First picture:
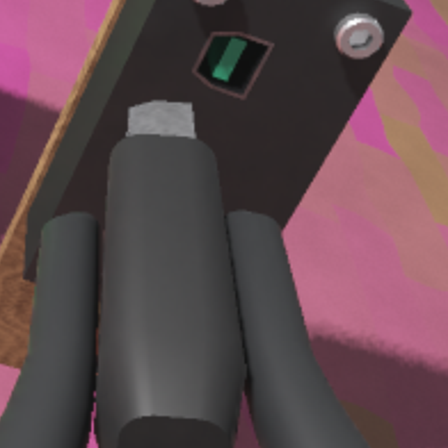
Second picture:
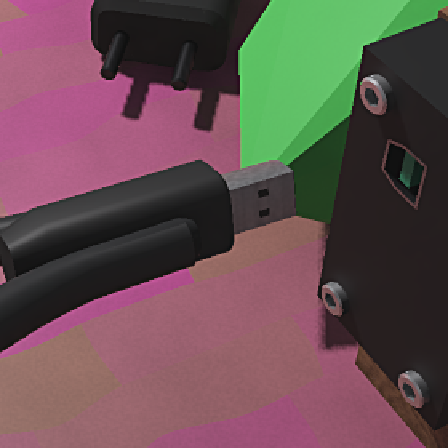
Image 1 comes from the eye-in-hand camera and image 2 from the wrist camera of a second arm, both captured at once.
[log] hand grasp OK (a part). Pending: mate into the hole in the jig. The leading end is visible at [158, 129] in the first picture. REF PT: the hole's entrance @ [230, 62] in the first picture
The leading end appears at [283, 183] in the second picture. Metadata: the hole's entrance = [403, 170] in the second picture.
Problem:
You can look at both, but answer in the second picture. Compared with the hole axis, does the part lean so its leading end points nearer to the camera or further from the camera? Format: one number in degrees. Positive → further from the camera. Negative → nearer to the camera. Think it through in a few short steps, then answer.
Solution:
If it were straight, the part would be seen about 63° from end-on
It's seen about 65° from end-on
Its tail end leans 65 - 63 = 2° further from the camera, so its leading end points nearer to the camera
Answer: -2
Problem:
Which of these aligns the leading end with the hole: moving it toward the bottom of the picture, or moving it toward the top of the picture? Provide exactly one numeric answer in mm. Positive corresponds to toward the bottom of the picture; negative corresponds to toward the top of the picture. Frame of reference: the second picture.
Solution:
5.1
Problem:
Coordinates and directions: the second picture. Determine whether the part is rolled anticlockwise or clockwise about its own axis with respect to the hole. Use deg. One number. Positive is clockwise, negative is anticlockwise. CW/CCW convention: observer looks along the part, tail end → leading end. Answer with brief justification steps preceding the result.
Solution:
Across its leading end, its midline runs from [282, 161] to [285, 205]
Matched to the hole, that would run from [286, 165] to [281, 201]
So it's rolled about 19° anticlockwise
Answer: -19
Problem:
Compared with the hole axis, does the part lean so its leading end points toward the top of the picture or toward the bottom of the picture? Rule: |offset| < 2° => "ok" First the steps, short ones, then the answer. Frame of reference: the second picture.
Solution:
Leading end at [283, 183]
30 mm back along its center line: [111, 236]
If it were straight, that would be at [118, 250]
The difference has a component of 15.8 px toward the top of the picture
At about 6.59 px/mm, that's 15.8 / 6.59 = 2.4 mm
Its tail end leans asin(2.4 / 30) = 5° that way, so its leading end points toward the bottom of the picture
Answer: Down
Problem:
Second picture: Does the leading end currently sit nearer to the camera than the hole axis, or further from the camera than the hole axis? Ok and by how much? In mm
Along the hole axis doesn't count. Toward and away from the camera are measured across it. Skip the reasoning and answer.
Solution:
9.8 mm further
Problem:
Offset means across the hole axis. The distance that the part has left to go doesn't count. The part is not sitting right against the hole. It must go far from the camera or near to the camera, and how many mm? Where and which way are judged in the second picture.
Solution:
Near to the camera, by 9.8 mm.
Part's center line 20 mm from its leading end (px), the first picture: [162, 234]
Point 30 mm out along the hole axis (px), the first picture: [276, 206]
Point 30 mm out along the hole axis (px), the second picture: [237, 239]
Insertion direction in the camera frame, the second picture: [0.91, -0.32, 0.26]
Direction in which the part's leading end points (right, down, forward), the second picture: [0.94, -0.25, 0.22]
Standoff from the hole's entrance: 14.4 mm
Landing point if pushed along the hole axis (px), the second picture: [358, 154]
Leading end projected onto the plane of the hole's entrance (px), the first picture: [148, 68]
